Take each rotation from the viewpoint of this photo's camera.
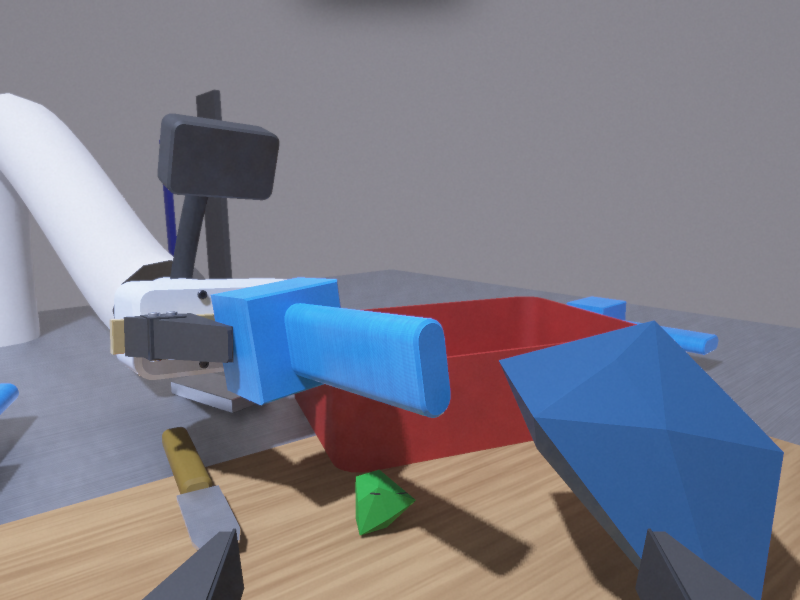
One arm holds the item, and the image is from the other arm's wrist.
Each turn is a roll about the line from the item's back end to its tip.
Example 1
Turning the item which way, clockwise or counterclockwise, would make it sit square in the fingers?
Clockwise
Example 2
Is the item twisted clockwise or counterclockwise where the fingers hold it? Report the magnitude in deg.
Counterclockwise, 9°
